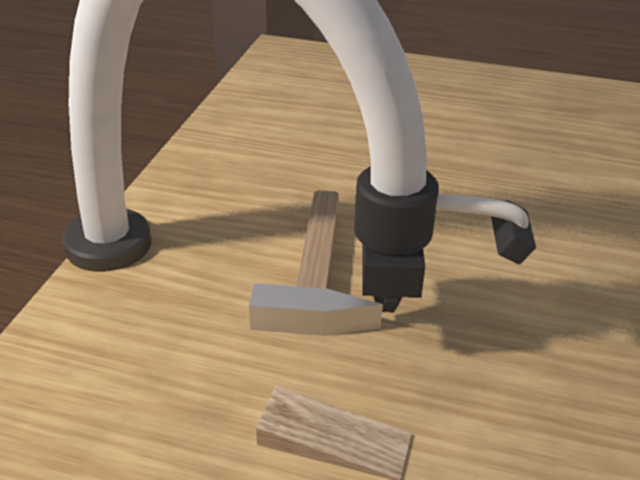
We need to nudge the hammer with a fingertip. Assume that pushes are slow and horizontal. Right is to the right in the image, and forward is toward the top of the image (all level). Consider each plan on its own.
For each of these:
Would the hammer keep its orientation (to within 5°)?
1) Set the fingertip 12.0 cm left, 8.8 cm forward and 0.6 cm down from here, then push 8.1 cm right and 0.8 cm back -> No
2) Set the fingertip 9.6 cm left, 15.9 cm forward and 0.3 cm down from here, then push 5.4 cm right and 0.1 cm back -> No
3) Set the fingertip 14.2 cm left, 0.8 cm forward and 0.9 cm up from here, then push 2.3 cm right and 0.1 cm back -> Yes
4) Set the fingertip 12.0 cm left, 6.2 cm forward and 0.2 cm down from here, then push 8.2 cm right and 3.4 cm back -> No
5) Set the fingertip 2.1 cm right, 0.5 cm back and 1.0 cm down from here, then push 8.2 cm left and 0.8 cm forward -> No
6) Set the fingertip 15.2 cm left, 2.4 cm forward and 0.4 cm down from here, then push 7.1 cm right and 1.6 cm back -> Yes
